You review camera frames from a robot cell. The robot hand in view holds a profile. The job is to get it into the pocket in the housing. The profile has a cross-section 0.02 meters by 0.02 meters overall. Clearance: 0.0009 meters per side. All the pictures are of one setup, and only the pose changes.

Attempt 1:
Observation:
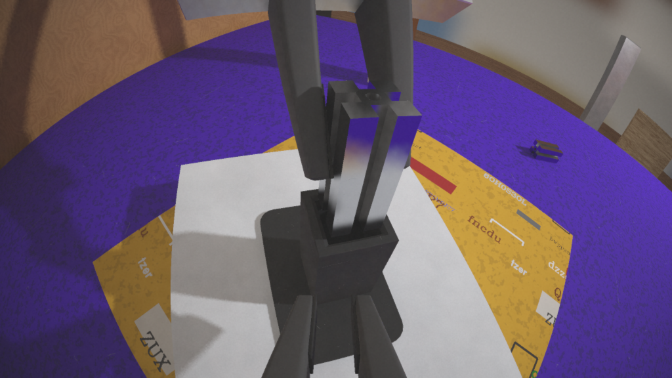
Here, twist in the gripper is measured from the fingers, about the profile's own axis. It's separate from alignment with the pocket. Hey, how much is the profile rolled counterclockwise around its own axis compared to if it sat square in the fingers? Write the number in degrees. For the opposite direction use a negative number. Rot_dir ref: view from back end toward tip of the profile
0.0
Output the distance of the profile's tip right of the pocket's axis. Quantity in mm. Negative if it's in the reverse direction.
0
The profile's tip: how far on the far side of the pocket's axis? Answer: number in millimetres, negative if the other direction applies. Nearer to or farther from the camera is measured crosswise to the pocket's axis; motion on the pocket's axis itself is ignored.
0
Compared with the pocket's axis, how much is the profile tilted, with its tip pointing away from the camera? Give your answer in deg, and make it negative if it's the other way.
0.0
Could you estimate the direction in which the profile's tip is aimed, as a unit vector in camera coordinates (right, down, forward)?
[-0.10, 0.67, 0.74]

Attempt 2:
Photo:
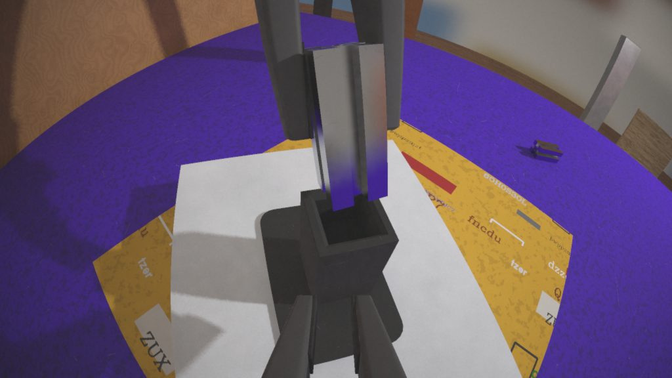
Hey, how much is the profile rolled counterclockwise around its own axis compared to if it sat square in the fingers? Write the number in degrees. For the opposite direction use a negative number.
-0.9
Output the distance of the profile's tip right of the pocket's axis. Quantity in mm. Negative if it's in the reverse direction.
-1
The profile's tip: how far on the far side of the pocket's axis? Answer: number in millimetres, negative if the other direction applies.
2
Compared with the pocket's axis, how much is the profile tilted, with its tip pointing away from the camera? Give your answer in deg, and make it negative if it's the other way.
-12.8
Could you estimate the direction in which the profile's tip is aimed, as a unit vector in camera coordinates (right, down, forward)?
[0.10, 0.84, 0.54]

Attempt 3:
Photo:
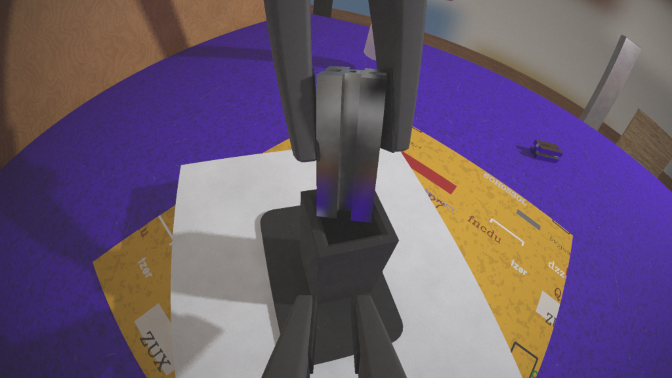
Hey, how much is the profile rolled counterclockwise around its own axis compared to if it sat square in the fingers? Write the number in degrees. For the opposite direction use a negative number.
-26.5
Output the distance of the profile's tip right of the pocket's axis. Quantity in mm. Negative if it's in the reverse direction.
-1
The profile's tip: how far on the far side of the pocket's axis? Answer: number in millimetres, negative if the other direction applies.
2
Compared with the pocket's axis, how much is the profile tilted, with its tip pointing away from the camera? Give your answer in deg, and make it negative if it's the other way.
-14.0
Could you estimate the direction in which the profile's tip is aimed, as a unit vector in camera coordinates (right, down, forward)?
[-0.03, 0.84, 0.54]

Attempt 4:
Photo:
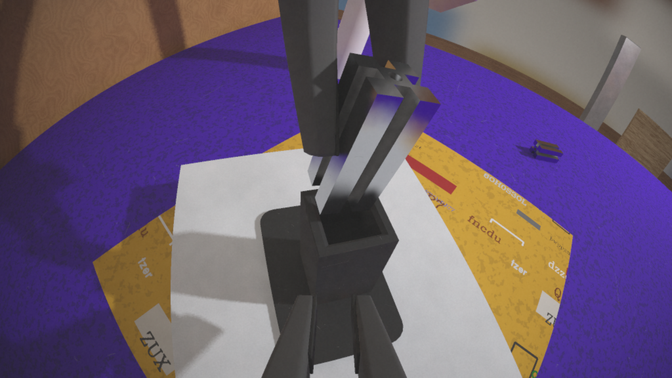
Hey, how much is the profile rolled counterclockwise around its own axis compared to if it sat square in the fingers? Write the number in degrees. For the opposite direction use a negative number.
-5.5
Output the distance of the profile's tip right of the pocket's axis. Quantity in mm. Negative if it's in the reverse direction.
-6
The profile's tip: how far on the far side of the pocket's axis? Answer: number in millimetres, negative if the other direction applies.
3
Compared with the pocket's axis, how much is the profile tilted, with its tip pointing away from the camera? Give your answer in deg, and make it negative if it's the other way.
1.8
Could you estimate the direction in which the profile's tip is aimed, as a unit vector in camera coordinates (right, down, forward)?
[-0.29, 0.60, 0.75]
